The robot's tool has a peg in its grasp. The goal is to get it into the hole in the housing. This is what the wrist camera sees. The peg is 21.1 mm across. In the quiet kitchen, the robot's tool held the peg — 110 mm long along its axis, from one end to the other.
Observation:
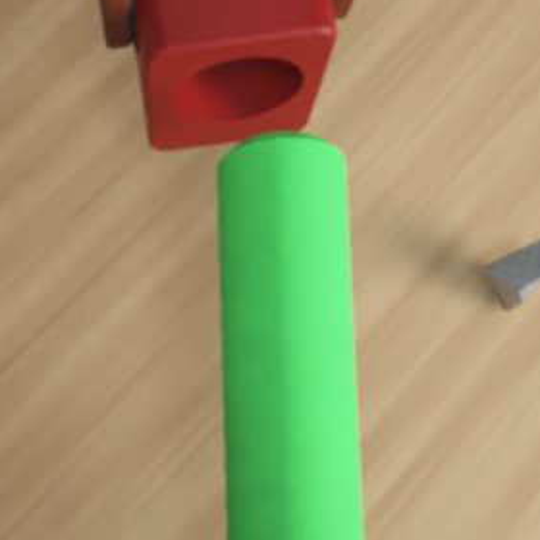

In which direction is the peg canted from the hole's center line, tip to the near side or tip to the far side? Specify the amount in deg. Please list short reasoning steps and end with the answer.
If it were straight, the peg would be seen about 69° from end-on
It's seen about 66° from end-on
Its tail end leans 69 - 66 = 3° to the near side, so its tip points to the far side
So: 3° to the far side

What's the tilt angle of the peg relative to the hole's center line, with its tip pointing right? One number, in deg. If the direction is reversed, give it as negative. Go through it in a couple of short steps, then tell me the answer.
Tip at (280, 155)
50 mm back along its center line: (291, 454)
If it were straight, that would be at (328, 453)
The difference has a component of 36.6 px left
At about 6.33 px/mm, that's 36.6 / 6.33 = 5.8 mm
Its tail end leans asin(5.8 / 50) = 7° that way, so its tip points right
So: +7
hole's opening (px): (237, 91)
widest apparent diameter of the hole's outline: 134 px
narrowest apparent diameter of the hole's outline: 60 px
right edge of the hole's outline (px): (304, 77)
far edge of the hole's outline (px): (243, 118)
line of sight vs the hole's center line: 65°
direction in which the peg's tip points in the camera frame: [-0.02, -0.99, 0.14]

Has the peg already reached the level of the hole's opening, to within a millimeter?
no
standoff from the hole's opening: 13.0 mm
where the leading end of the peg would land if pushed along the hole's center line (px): (268, 81)
